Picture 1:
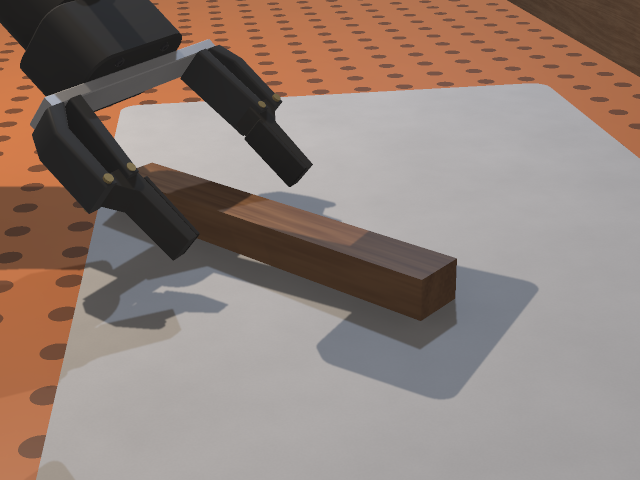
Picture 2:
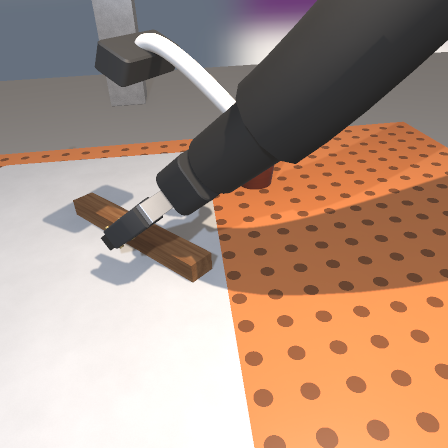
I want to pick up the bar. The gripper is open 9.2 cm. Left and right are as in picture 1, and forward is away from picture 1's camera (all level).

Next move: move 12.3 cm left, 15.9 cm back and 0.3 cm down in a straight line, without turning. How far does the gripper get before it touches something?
About 2.2 cm
